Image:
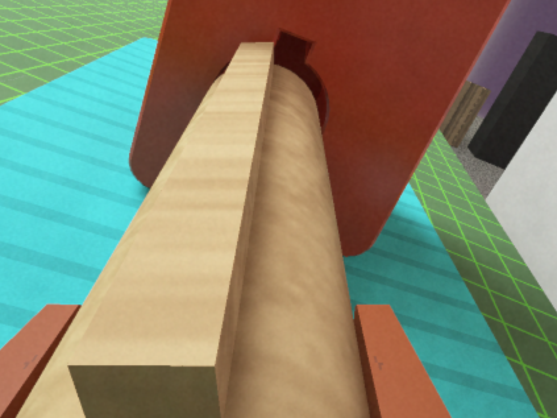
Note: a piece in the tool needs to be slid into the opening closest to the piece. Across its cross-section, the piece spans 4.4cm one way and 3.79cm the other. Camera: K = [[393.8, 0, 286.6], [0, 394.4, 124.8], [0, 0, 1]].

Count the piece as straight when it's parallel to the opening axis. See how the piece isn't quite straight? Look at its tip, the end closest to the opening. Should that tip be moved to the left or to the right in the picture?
Right

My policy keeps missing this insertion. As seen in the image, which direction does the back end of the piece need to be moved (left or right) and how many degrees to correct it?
Left, 4 degrees

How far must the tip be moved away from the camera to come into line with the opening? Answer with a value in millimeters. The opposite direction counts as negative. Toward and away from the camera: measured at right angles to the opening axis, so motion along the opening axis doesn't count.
-2

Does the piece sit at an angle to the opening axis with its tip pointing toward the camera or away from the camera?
Toward

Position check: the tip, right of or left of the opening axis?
Left

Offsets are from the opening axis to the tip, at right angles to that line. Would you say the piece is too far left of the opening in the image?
Yes

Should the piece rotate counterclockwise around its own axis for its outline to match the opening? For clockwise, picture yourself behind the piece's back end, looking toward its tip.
No

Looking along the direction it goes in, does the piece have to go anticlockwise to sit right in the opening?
No

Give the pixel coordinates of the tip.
(260, 118)

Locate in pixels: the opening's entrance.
(268, 108)

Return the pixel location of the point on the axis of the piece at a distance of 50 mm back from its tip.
(243, 209)

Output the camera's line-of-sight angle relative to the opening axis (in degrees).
19°

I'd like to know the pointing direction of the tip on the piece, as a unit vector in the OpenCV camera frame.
[0.01, -0.40, 0.92]

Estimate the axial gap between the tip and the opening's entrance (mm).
5 mm

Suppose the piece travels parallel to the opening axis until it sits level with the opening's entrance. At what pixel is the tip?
(262, 113)

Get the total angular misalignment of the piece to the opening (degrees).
4°
